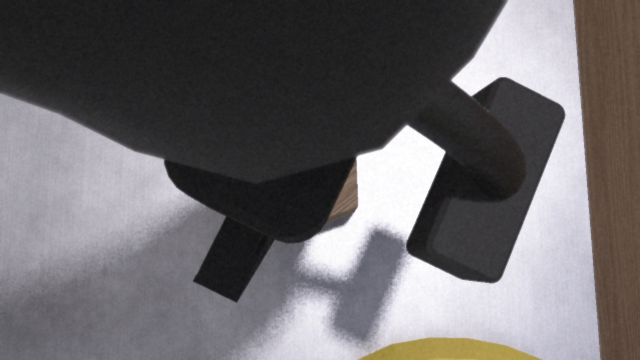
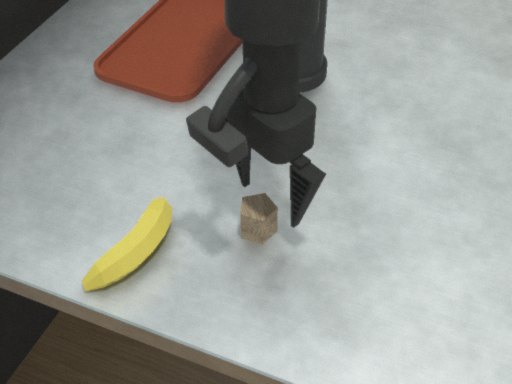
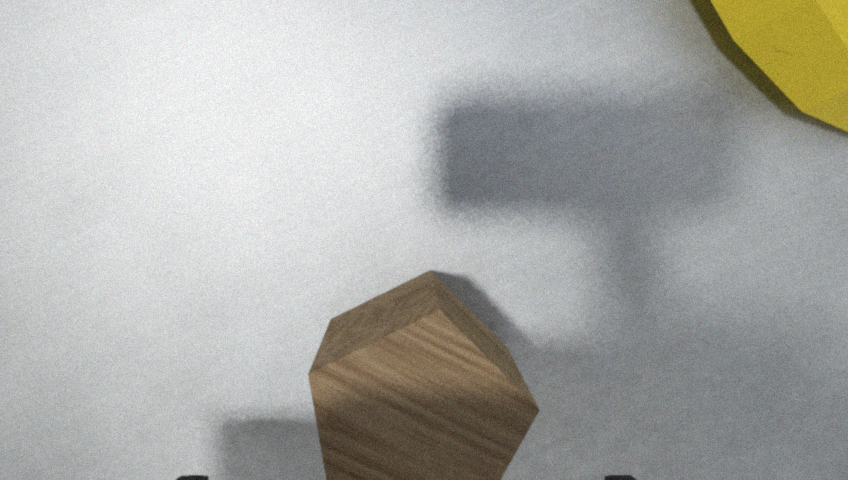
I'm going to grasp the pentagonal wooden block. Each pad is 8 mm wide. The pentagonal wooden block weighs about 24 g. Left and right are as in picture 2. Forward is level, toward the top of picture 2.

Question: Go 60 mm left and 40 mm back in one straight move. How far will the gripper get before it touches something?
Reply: All the way
